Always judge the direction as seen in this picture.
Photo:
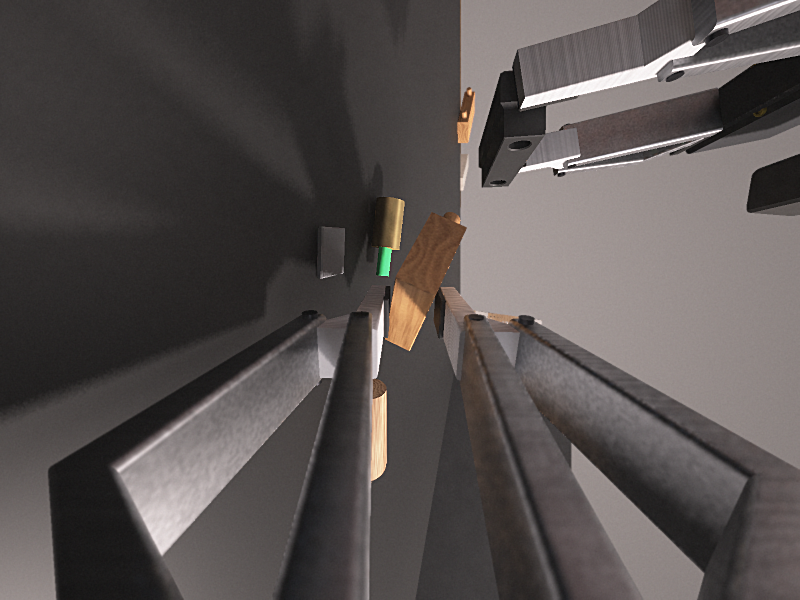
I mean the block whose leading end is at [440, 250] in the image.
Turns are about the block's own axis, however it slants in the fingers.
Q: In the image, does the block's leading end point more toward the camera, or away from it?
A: away
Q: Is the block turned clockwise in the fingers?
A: yes
